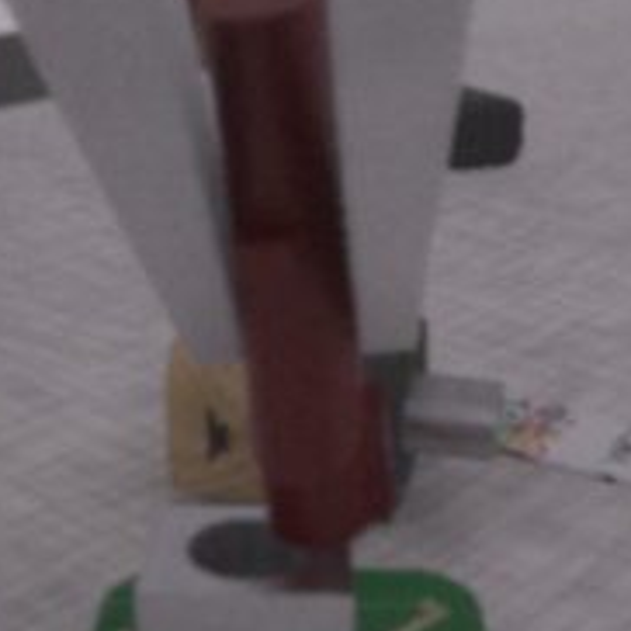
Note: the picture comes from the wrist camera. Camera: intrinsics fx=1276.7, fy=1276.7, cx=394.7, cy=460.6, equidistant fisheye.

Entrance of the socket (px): (247, 547)
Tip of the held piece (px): (321, 519)
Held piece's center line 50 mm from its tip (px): (276, 79)
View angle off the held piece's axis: 55°
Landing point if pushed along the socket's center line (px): (321, 526)
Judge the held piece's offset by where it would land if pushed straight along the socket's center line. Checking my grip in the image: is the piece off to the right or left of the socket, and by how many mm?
Right, 8 mm
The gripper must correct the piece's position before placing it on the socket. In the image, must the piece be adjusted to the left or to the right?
To the left
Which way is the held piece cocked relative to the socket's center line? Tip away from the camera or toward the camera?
Away
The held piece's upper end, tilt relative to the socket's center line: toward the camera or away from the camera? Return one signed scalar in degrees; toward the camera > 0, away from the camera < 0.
6
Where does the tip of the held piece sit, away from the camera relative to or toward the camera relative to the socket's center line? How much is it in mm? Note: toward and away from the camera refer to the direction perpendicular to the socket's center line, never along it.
Away, 5 mm
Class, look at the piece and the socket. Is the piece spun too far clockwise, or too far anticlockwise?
clockwise
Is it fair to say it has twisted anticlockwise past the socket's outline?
No
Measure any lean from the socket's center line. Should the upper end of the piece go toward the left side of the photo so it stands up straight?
No
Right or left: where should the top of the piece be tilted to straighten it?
right
